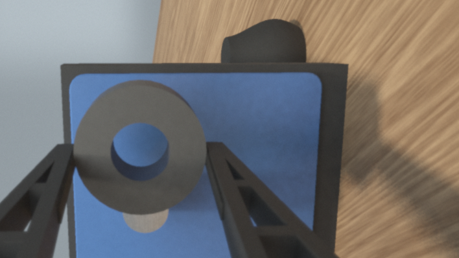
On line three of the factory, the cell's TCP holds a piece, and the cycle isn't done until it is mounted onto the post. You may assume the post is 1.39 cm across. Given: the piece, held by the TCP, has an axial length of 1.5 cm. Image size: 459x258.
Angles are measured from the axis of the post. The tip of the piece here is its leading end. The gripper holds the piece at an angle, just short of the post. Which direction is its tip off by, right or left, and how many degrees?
Right, 5 degrees

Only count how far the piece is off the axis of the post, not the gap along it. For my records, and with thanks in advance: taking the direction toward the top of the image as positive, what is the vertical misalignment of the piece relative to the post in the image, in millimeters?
+22.2 mm

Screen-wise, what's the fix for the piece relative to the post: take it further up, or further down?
Take it further down on the screen.

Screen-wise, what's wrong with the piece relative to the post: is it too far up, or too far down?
It's too far up on the screen.

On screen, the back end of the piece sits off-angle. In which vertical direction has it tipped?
Down

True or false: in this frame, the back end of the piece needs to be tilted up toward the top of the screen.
True

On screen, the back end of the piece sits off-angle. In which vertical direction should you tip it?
Up

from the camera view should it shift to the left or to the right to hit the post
to the right
